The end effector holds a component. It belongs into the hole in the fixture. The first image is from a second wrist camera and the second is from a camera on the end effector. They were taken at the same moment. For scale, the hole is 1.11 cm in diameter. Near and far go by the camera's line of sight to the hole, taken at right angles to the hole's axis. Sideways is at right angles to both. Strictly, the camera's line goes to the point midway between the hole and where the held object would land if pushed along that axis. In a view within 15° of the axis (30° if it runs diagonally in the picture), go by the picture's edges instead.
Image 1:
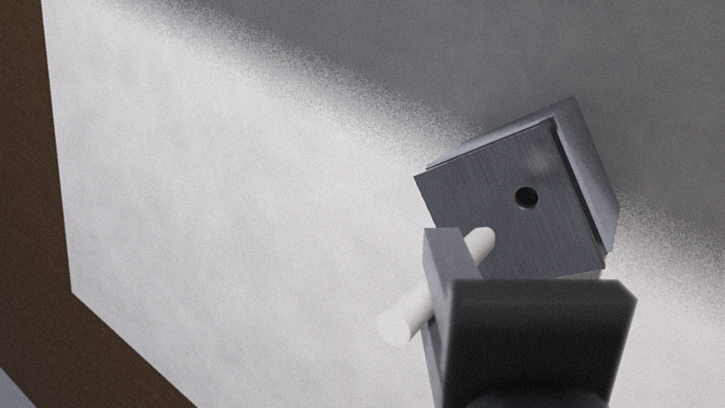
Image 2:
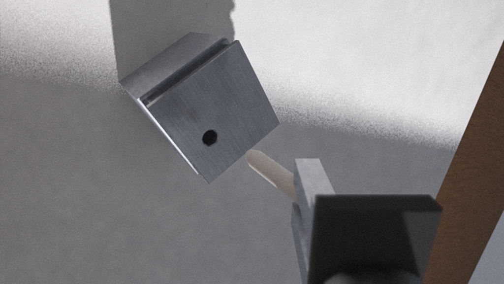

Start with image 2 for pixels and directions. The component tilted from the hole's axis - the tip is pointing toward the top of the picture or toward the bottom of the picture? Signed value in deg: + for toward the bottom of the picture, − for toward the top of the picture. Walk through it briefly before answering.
Tip at (249,154)
30 mm back along its center line: (281,177)
If it were straight, that would be at (279,175)
The difference has a component of 1.3 px toward the bottom of the picture
At about 1.94 px/mm, that's 1.3 / 1.94 = 0.7 mm
Its rear end leans asin(0.7 / 30) = 1° that way, so its tip points toward the top of the picture
Answer: -1
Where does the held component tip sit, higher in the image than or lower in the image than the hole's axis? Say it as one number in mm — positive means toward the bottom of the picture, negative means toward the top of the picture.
-6.2
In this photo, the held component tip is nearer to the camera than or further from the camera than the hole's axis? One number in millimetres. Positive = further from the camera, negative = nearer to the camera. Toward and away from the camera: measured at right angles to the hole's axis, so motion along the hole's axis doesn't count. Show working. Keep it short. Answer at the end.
Image 2: tip at (249,154), hole at (210,138)
Image 1: tip at (486,235), hole at (526,198)
Let g be the gap along the axis, d the offset away from image 2's camera, and s the offset downward in image 2
s ≈ -6.2 mm
In image 2 it looks 24.2 mm out along the axis: 0.52 g + 0.86 d + 0.02 s = 24.2
In image 1 it looks -3.9 mm across the axis (right is positive): -0.95 d + 0.32 s = -3.9
Solving: g = 43.4 mm, d = 2.0 mm
Answer: 2.0
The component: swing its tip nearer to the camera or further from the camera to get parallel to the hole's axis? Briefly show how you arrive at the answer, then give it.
Tip at (249,154)
30 mm back along its center line: (281,177)
If it were straight, that would be at (279,175)
The difference has a component of 2.5 px further from the camera
At about 1.36 px/mm, that's 2.5 / 1.36 = 1.8 mm
Its rear end leans asin(1.8 / 30) = 3° that way, so its tip points nearer to the camera
Answer: further
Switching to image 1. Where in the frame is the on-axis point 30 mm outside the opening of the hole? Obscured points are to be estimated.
(510,219)
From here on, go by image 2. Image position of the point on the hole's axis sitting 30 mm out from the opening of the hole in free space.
(230,153)
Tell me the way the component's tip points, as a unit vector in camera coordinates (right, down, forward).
[-0.55, -0.37, 0.75]
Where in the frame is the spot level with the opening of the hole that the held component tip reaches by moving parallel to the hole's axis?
(217,132)
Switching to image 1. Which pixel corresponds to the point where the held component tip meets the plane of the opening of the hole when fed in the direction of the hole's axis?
(513,201)
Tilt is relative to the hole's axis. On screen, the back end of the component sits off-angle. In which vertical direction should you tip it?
Down
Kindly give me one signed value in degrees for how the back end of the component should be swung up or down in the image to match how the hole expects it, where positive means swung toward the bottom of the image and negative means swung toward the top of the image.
+3°
